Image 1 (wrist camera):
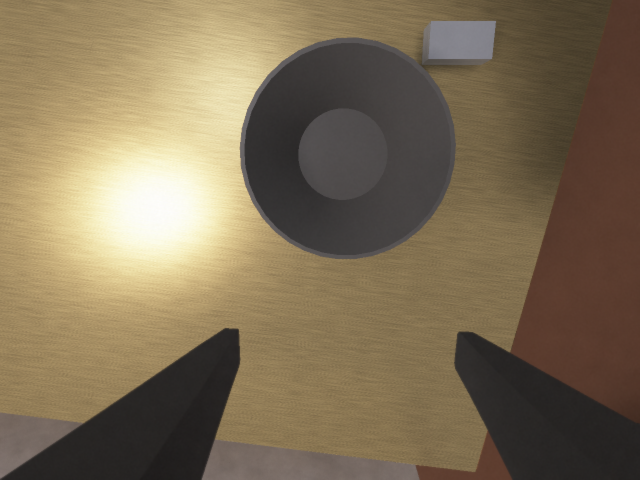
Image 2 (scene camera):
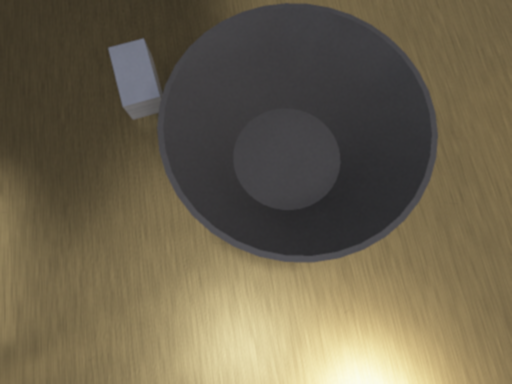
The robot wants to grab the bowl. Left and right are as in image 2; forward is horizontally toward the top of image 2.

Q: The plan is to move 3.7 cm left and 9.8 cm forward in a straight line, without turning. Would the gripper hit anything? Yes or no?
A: No
